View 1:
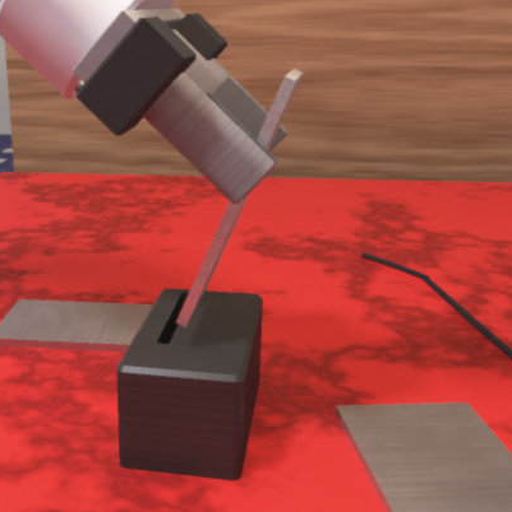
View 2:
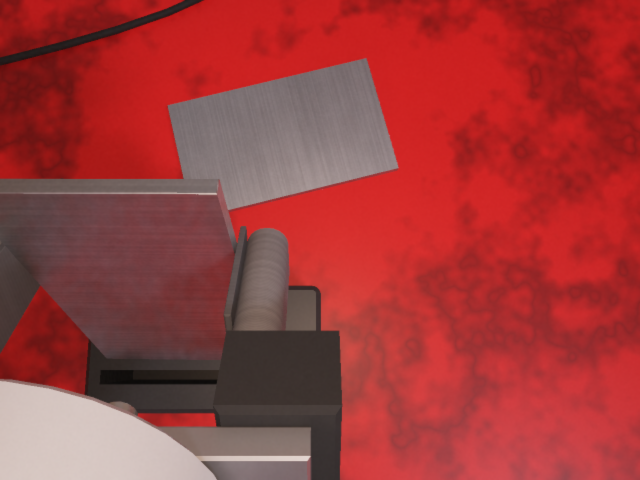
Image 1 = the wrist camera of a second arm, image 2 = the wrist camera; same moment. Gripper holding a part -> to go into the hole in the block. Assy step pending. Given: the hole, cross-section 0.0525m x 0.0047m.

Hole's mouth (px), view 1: [176, 316]
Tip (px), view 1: [193, 301]
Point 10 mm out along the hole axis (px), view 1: [176, 291]
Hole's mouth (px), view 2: [178, 377]
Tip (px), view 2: [186, 354]
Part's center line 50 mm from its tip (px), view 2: [143, 280]
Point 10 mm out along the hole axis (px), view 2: [171, 378]
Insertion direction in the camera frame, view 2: [0.00, 0.19, 0.98]
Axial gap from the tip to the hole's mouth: 8 mm
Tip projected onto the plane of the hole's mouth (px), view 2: [192, 354]
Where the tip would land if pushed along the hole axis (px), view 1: [193, 321]
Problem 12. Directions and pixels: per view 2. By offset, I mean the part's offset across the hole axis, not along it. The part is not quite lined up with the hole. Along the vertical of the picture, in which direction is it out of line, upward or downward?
Upward
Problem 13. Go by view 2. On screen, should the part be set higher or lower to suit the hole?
lower
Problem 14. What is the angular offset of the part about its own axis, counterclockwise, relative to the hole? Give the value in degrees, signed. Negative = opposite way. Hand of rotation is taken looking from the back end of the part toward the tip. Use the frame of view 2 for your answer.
-1
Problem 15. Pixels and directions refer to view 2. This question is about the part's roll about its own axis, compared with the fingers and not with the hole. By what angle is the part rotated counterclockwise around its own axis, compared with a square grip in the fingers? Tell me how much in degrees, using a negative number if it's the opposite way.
-1
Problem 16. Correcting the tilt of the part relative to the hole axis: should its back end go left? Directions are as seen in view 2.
No
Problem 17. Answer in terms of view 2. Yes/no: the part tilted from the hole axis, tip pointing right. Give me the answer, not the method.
Yes
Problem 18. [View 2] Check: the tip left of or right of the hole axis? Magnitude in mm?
Right, 4 mm
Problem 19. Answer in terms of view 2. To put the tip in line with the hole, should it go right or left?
Left
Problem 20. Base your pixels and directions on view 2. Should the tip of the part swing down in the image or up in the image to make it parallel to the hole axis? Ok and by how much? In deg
Up, 22°
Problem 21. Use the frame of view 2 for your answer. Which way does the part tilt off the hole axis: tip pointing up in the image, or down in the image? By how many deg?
Down, 22°
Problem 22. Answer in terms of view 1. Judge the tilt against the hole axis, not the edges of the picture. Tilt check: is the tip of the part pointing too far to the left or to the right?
left
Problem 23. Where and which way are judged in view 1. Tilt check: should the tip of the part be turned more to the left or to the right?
right
